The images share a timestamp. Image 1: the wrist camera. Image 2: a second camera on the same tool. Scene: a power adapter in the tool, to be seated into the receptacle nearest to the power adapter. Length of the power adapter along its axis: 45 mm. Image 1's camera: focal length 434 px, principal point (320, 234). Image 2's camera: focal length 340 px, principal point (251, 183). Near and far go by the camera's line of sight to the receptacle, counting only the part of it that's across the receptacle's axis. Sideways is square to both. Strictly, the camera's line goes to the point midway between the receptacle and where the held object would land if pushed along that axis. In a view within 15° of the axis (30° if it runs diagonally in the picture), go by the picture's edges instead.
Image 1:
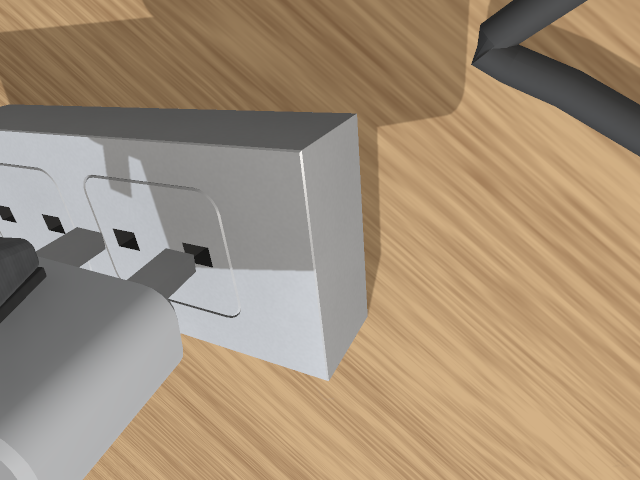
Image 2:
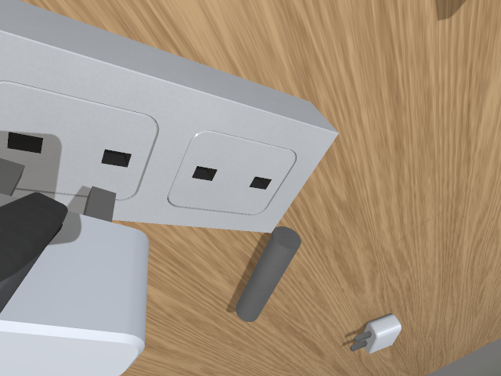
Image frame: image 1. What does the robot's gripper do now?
Swing the power adapter's tail end 3.4° toward the top of the picture and 6.8° to the far side, pivoting on its tip. Turn it 7.3° counterclockwise, as seen from its tail end. Move the power adapter 3 mm toward the bottom of the picture and 5 mm to the far side. Then slide it straight in.
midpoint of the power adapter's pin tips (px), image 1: (136, 247)
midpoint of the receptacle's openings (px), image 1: (160, 246)
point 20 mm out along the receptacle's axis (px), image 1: (83, 298)
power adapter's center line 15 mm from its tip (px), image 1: (79, 289)
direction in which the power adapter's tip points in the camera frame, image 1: [0.33, -0.48, 0.82]
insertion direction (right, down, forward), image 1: [0.45, -0.47, 0.76]
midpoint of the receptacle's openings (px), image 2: (73, 151)
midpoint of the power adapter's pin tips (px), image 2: (58, 180)
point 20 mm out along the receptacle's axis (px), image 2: (69, 201)
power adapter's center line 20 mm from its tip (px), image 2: (36, 238)
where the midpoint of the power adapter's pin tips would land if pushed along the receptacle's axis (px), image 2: (60, 163)
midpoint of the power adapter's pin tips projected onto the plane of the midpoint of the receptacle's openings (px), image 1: (162, 230)
